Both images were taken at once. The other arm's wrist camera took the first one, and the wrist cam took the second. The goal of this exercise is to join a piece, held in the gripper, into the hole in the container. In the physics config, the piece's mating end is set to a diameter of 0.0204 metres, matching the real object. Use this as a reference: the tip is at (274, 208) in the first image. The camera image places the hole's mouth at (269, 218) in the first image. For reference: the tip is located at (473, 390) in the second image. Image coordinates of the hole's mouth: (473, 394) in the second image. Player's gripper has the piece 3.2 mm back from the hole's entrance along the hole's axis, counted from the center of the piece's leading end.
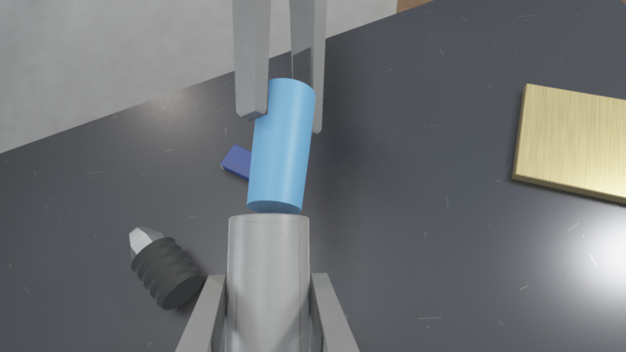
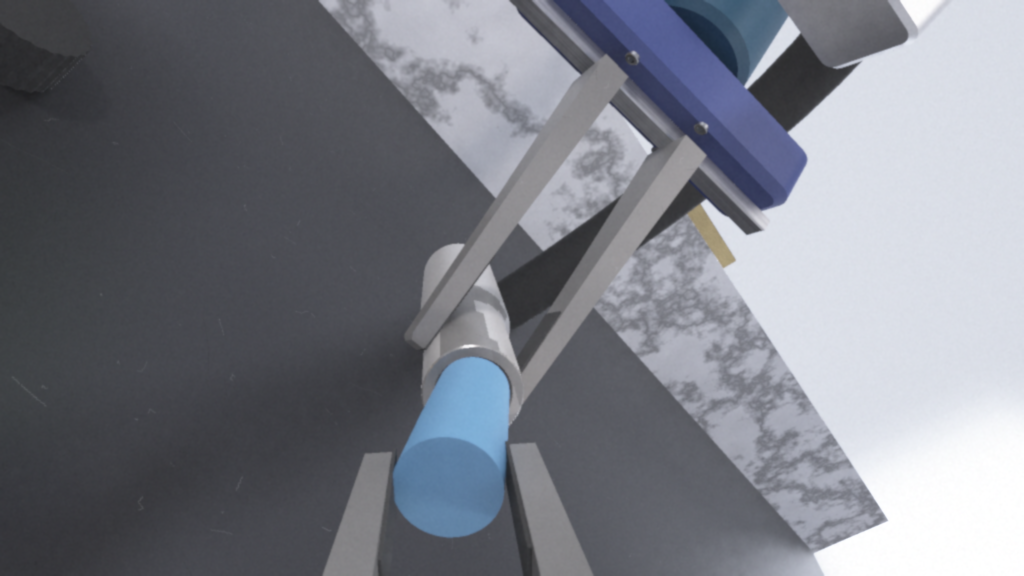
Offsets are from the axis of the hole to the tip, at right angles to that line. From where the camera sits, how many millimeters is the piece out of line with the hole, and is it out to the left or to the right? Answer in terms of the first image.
1.6 mm, to the right
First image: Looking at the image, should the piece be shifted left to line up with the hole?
Yes
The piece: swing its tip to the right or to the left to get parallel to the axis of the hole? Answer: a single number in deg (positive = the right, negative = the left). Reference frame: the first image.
6
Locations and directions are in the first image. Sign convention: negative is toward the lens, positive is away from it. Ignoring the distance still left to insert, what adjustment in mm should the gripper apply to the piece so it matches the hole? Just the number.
1.7
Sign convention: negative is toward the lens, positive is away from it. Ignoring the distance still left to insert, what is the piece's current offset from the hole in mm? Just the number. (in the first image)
-1.7
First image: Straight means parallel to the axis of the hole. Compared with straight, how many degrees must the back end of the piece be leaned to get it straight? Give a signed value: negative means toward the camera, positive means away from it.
-7°
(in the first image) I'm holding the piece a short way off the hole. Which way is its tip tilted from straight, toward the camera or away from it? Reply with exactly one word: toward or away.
toward
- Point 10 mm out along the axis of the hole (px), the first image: (269, 189)
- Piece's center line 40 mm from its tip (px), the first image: (285, 105)
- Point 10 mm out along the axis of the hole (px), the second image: (475, 410)
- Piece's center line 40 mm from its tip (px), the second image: (451, 474)
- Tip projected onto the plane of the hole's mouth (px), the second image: (472, 386)
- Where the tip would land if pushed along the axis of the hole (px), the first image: (274, 217)
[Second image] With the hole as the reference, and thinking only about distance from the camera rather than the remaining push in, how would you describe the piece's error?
Closer to the camera than the target
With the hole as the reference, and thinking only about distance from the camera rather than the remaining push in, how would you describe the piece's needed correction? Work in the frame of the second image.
Further from the camera
